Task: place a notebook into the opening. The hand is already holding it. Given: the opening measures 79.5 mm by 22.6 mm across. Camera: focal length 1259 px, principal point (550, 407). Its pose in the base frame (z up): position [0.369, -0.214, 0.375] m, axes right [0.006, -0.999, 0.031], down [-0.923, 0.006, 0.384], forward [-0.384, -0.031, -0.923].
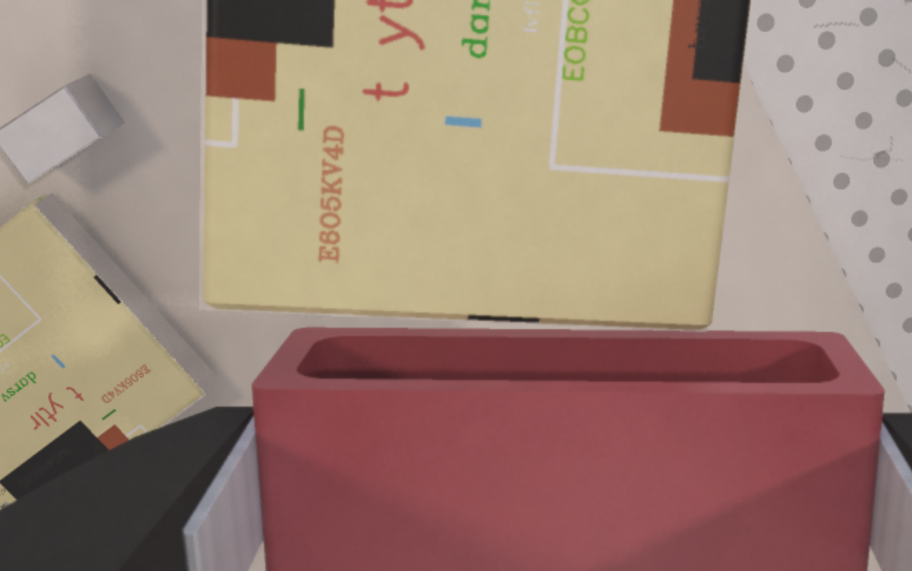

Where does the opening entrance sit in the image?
(567, 358)
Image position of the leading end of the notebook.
(460, 310)
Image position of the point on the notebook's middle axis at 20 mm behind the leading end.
(469, 174)
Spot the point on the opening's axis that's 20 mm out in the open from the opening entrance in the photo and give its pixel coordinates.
(568, 226)
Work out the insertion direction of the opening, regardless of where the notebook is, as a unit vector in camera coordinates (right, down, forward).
[0.00, 0.95, 0.33]
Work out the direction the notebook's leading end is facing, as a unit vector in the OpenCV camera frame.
[-0.09, 0.96, 0.27]
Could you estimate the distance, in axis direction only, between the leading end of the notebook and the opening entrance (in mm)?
7.6
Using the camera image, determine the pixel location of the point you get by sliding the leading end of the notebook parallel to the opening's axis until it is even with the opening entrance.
(461, 359)
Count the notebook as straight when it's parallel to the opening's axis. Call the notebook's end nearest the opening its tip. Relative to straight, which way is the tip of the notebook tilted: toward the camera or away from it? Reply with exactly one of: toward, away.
toward
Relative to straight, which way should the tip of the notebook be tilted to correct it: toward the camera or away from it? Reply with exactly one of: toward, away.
away
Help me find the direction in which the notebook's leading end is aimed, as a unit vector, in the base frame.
[-0.99, 0.08, 0.12]
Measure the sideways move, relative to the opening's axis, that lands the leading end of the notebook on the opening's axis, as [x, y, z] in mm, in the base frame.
[0.0, -16.0, -0.6]
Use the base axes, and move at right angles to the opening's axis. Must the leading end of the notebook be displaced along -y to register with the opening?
Yes
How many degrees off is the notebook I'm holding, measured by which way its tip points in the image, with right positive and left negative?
-5°
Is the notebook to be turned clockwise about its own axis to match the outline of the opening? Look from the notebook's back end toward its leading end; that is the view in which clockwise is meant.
Yes
